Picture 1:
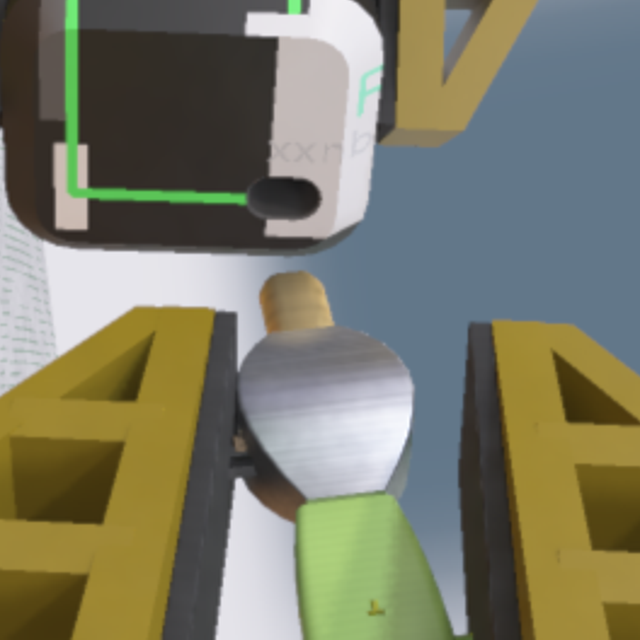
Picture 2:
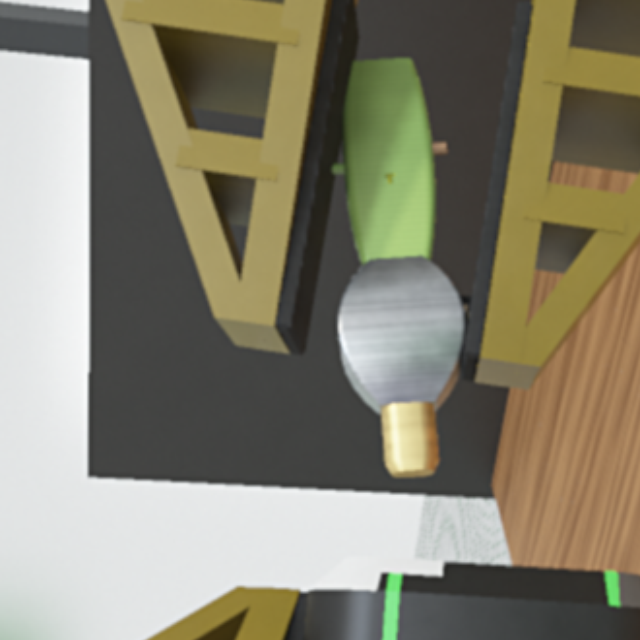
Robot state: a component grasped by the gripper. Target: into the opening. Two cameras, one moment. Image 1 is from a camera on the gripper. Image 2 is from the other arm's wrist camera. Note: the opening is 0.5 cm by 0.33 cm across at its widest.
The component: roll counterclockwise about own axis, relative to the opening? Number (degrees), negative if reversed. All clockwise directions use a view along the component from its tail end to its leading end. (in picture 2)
3
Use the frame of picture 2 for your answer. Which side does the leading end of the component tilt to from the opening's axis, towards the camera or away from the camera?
towards
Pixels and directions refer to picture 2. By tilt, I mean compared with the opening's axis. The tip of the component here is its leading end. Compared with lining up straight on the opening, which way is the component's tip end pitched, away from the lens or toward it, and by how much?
Toward the lens, 6°
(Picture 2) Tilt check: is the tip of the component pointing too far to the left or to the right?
right
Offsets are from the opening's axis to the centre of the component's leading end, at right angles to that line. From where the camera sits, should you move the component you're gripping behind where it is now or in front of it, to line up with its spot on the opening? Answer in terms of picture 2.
In front
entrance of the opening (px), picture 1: [283, 198]
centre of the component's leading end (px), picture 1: [288, 283]
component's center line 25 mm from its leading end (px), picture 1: [368, 601]
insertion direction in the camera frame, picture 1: [-0.02, -0.50, 0.87]
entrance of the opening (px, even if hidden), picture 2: [407, 574]
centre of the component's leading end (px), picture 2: [413, 473]
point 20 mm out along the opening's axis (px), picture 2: [424, 332]
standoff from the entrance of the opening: 8 mm
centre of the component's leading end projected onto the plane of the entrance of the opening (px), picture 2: [406, 575]
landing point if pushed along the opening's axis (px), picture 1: [285, 211]
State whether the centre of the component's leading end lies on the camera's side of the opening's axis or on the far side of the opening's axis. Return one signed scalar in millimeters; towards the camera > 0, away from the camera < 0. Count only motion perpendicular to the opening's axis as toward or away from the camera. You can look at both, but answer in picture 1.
-1
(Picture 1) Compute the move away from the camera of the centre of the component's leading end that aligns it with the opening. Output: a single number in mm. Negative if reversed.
-1
